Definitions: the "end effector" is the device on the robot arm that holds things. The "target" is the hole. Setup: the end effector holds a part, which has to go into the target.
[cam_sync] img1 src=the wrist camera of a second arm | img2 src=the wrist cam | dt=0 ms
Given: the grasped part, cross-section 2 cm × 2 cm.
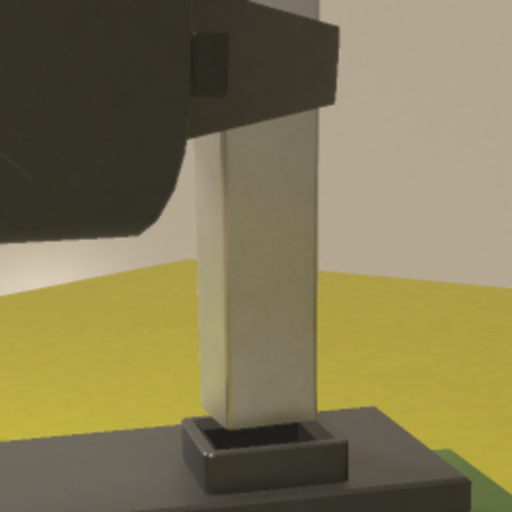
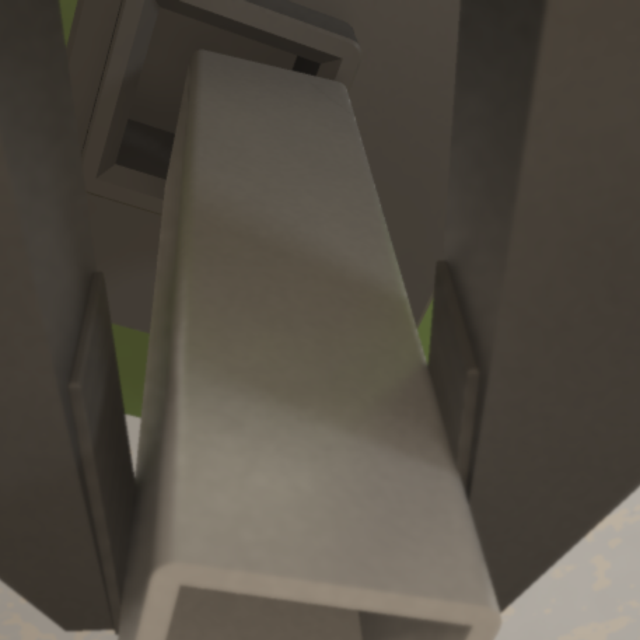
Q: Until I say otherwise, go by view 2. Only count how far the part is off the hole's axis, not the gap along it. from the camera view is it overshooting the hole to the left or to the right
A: to the right

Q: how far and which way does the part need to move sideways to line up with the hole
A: 4.6 mm left

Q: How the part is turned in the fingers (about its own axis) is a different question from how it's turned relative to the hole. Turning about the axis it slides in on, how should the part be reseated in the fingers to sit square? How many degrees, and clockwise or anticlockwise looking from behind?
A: 15 degrees anticlockwise

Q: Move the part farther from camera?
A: No

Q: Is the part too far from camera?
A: Yes

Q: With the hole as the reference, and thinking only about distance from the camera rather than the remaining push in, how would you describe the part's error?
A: Further from the camera than the target

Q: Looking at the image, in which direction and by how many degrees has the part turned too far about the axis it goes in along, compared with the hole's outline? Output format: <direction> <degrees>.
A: counterclockwise 6

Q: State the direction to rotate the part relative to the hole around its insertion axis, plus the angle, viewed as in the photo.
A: clockwise, 6°

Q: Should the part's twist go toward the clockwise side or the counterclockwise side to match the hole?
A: clockwise
